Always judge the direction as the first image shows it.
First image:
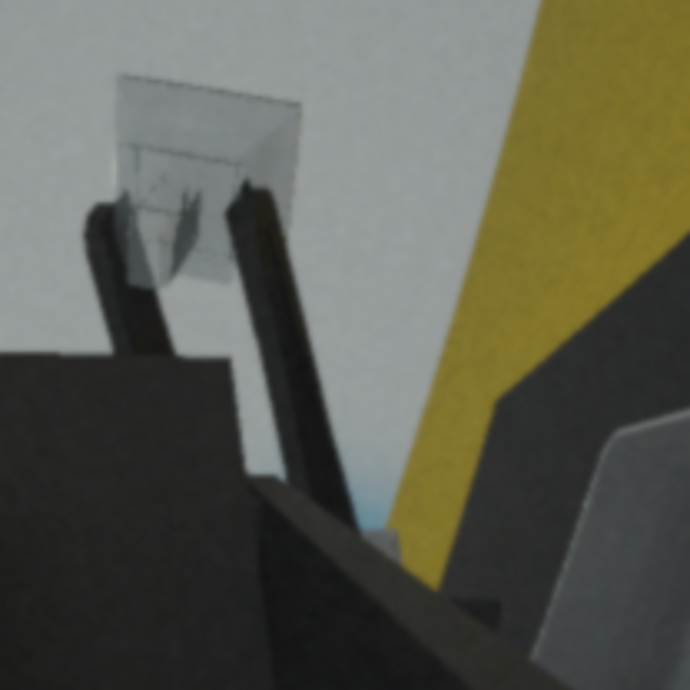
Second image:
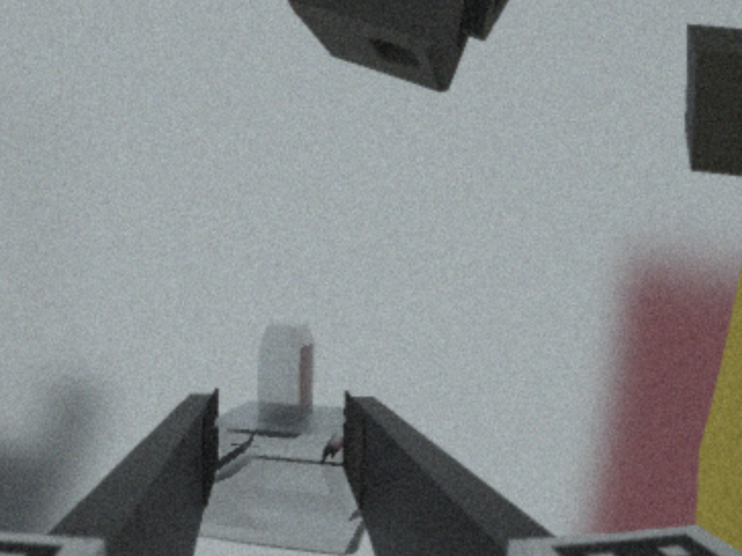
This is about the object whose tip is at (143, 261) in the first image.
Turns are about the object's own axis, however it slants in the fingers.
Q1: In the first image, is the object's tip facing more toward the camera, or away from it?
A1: toward
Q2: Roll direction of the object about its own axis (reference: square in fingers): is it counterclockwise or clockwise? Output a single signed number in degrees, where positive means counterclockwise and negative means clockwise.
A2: -17
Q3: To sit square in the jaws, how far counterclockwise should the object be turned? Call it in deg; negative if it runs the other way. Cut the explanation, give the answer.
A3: 17
